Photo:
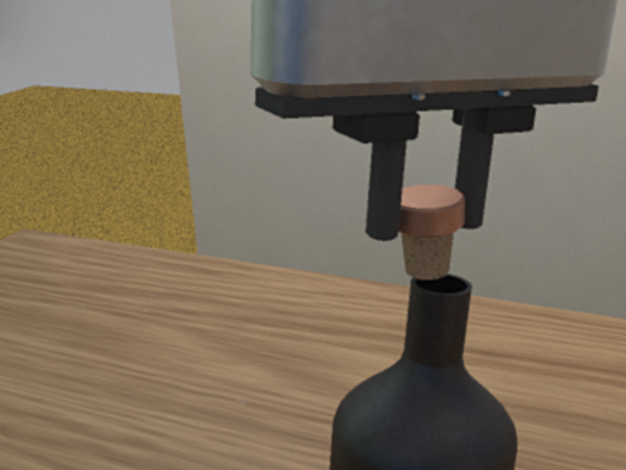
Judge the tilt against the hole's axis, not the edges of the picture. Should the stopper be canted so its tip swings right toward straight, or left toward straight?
Left

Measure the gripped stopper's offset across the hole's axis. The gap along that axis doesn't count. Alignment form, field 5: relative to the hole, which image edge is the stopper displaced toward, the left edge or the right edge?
Left edge

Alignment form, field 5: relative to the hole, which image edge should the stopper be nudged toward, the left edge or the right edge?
Right edge

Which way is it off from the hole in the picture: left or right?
Left

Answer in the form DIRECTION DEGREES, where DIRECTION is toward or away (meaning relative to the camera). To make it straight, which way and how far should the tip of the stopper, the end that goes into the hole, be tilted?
toward 5
